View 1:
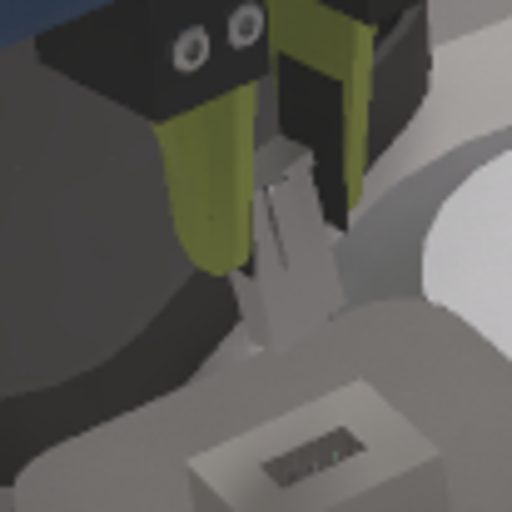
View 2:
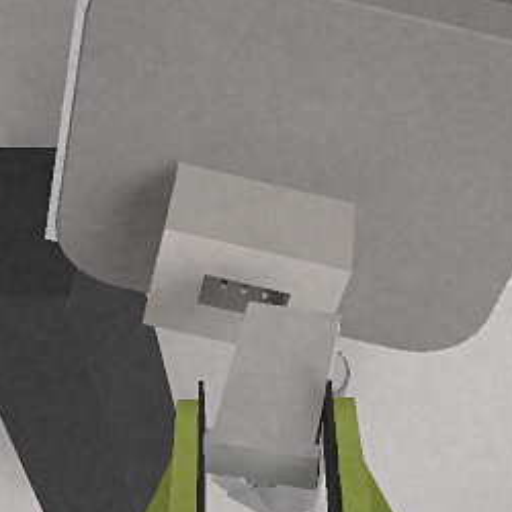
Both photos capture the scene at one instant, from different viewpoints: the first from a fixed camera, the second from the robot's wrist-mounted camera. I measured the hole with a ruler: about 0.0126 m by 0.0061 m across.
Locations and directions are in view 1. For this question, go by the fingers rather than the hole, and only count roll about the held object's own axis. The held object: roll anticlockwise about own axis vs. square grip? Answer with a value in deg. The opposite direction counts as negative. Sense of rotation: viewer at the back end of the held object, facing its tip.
0
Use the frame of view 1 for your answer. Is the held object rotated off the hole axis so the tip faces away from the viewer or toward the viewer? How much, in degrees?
Away, 2°
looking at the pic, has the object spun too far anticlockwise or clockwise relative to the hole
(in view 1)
anticlockwise
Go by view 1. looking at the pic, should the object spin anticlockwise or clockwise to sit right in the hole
clockwise
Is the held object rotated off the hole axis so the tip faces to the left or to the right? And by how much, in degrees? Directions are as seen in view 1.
Right, 5°
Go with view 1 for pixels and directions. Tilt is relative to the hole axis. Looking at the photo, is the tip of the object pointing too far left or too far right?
It's pointing too far right.
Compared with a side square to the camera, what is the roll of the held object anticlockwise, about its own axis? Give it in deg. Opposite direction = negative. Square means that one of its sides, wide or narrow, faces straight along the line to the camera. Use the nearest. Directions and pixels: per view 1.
33
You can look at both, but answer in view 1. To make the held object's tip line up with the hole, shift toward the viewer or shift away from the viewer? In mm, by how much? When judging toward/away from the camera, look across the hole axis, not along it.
Toward, 11.9 mm
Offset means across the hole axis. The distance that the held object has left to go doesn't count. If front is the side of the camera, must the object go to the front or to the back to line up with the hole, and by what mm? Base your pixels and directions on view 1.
To the front, 11.9 mm.
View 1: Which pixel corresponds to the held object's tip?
[298, 324]
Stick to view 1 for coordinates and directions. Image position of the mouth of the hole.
[312, 457]
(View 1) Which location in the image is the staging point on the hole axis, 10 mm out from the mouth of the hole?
[302, 393]
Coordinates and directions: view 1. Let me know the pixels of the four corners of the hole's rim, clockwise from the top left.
[258, 465], [343, 425], [367, 448], [282, 489]
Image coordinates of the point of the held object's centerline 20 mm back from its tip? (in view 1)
[262, 198]
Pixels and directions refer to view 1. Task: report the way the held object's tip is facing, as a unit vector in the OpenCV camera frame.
[0.18, 0.71, 0.68]
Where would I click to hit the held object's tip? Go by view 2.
[294, 320]
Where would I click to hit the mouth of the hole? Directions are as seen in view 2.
[243, 298]
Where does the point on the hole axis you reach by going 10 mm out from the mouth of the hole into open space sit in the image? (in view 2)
[235, 350]
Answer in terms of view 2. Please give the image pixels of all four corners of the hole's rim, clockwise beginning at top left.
[204, 274], [291, 294], [281, 322], [196, 303]
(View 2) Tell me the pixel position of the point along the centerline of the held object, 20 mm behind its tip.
[266, 438]
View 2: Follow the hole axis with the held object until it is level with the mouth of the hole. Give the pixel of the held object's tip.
[300, 257]
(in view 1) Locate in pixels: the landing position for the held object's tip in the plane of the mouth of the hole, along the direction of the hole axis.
[311, 399]
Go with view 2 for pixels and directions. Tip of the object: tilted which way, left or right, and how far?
5° to the right
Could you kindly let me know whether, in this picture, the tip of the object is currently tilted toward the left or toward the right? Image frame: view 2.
The tip is tilted toward the right.
